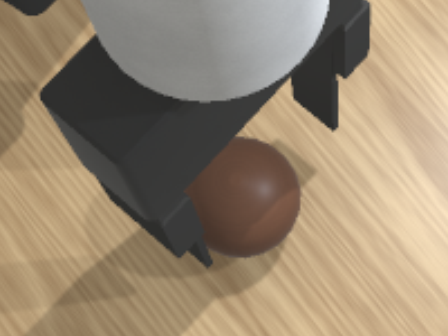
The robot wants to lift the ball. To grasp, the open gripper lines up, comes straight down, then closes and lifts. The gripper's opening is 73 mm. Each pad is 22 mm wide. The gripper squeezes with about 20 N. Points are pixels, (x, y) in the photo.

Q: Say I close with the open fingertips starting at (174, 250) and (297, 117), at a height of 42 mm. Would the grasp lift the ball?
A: No
